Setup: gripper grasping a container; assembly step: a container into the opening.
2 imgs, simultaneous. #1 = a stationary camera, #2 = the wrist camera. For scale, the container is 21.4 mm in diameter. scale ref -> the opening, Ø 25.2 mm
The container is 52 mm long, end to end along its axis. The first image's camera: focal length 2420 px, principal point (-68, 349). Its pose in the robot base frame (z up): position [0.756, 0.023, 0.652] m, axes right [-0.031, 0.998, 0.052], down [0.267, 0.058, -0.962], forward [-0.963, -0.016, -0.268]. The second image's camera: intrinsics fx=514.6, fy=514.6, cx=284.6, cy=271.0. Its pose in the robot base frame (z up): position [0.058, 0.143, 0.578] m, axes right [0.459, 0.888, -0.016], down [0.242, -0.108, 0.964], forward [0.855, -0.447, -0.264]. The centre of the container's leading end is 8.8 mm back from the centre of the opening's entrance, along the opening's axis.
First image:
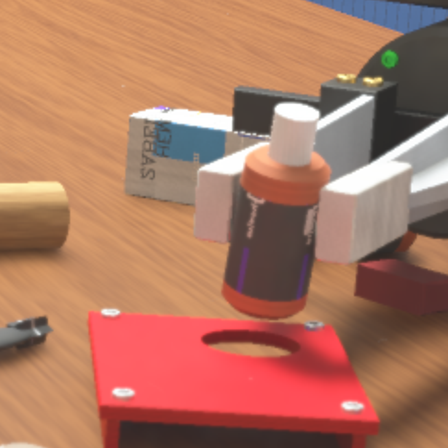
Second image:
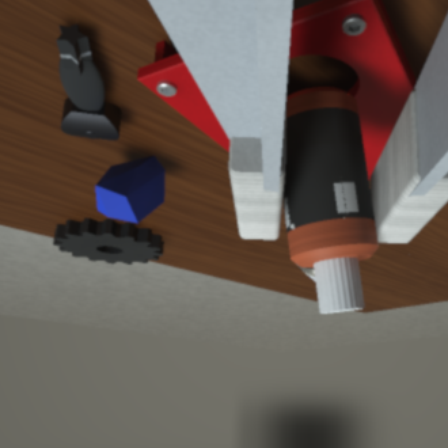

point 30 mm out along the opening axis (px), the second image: (311, 191)
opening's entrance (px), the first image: (250, 342)

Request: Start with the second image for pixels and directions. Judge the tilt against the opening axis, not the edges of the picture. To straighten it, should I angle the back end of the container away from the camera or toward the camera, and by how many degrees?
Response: Toward the camera, 9 degrees

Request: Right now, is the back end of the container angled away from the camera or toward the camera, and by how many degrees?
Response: Away from the camera, 9 degrees
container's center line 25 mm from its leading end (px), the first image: (278, 213)
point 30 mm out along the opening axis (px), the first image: (261, 225)
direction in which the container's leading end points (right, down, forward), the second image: [-0.12, -0.98, 0.12]

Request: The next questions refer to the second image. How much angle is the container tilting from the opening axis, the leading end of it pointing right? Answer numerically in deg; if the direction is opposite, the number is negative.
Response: -8

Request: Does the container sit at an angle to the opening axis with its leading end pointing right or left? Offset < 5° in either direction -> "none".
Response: left
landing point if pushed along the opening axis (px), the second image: (313, 73)
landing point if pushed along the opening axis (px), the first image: (259, 338)
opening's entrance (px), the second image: (312, 86)
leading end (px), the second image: (313, 103)

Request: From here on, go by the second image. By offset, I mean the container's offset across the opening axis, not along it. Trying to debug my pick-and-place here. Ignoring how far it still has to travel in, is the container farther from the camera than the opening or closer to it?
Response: Closer

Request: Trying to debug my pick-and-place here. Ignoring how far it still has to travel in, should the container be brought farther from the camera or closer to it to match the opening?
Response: Farther
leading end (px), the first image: (262, 304)
